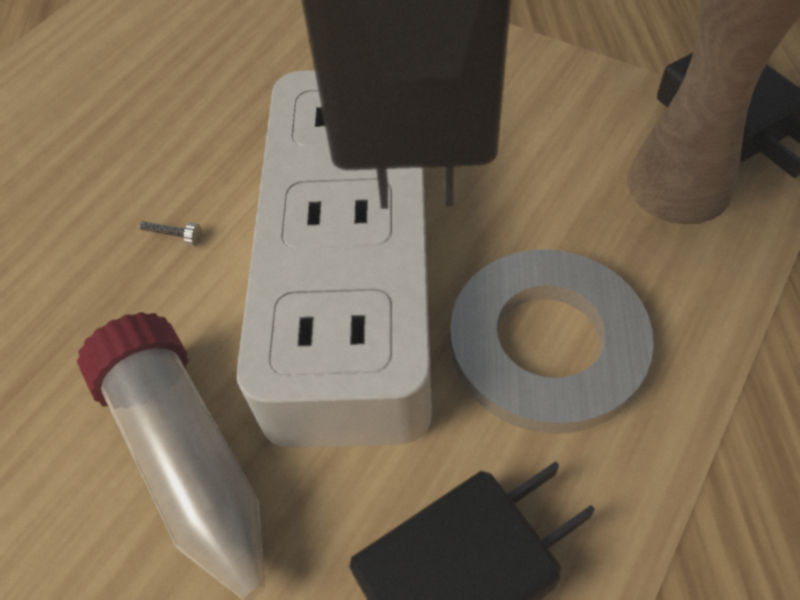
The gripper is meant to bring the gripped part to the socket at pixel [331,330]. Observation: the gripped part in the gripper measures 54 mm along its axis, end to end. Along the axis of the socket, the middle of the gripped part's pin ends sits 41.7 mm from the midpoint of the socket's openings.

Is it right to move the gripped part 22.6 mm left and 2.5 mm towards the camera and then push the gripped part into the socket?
Yes. It's already straight, so go ahead.

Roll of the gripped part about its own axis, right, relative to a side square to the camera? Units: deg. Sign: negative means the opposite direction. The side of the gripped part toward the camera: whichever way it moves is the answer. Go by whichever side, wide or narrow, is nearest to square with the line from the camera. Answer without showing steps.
-1
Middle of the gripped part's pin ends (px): (416, 196)
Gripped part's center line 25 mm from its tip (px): (412, 101)
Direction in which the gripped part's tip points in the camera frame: [0.05, 0.53, 0.84]
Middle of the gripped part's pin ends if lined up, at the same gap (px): (304, 222)
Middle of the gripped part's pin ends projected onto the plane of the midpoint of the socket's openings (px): (422, 308)
